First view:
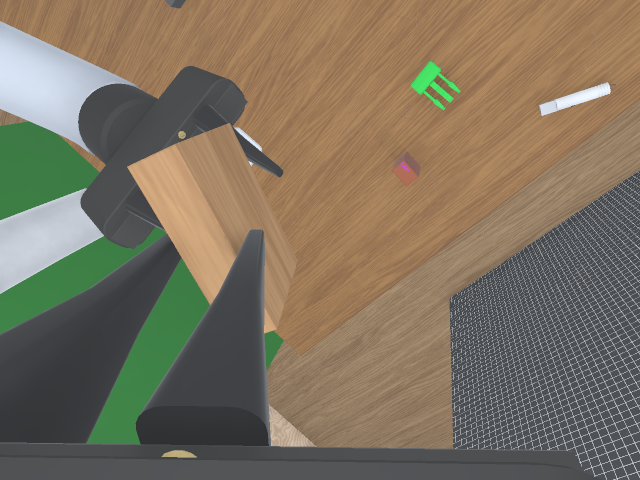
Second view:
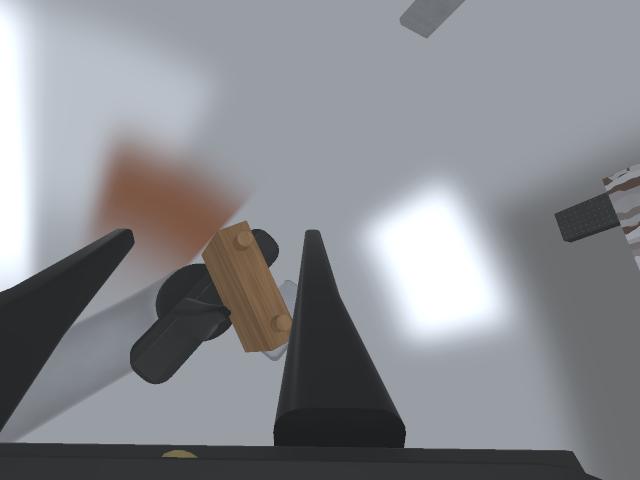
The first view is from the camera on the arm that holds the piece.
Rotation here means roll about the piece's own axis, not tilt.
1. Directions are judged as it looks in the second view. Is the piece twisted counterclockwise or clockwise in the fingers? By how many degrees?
Clockwise, 23.5 degrees
